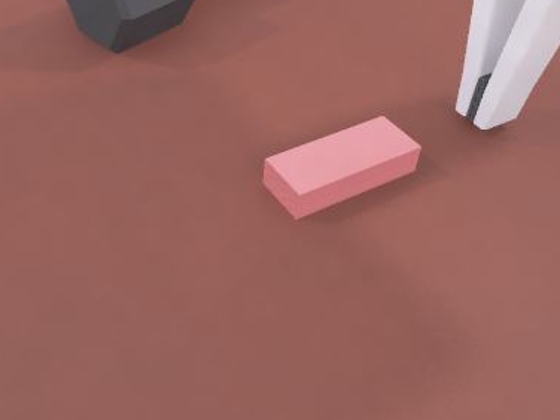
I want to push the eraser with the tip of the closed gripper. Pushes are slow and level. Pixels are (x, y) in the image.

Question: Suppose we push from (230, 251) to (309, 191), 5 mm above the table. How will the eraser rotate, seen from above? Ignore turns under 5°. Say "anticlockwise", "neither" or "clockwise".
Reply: neither
